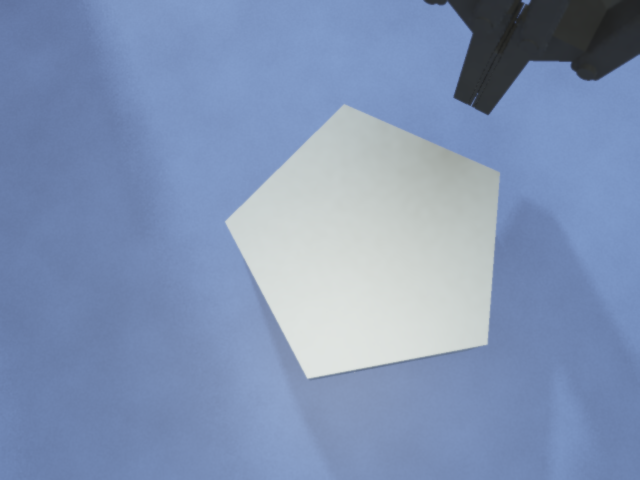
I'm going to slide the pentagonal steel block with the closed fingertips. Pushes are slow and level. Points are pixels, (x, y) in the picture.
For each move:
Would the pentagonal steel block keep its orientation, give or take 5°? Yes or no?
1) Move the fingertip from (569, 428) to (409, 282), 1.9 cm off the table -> Yes
